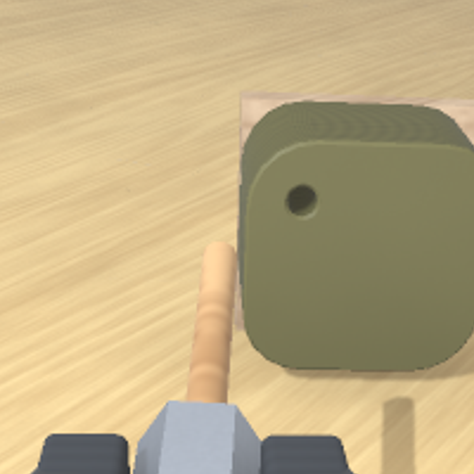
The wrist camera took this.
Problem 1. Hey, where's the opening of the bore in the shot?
[302, 202]

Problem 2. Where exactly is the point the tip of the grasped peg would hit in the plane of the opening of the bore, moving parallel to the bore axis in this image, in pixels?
[215, 158]

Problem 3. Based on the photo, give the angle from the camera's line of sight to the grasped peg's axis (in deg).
31 degrees

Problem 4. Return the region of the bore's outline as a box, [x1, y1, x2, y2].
[287, 187, 317, 217]

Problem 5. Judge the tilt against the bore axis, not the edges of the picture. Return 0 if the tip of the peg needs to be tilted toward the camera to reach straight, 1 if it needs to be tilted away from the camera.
1

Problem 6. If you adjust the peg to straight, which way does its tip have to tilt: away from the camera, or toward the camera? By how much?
Away from the camera, 7 degrees

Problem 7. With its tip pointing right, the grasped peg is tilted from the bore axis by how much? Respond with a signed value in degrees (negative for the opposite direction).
6

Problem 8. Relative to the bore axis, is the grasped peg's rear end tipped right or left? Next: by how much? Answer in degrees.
left, 6 degrees

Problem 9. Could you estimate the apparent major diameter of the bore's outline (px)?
31 px

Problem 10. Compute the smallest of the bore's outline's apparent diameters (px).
29 px

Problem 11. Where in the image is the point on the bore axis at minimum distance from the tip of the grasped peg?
[328, 304]

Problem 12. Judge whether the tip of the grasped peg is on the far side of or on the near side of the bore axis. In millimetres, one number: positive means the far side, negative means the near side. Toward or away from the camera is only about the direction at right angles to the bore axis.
-10.3

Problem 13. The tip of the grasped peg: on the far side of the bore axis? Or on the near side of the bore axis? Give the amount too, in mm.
near side, 10.3 mm
